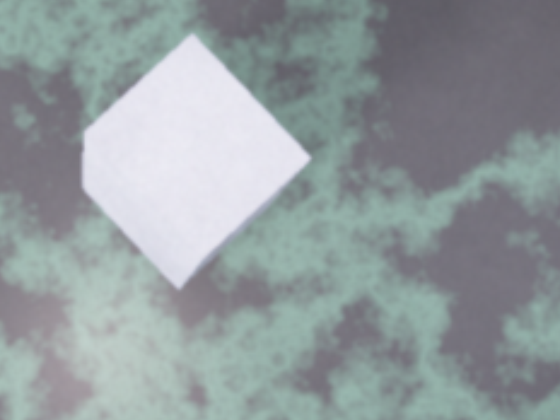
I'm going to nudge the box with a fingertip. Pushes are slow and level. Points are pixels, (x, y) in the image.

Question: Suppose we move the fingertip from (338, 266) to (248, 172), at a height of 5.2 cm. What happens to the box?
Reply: It slides, and turns counterclockwise by about 20° (seen from above).
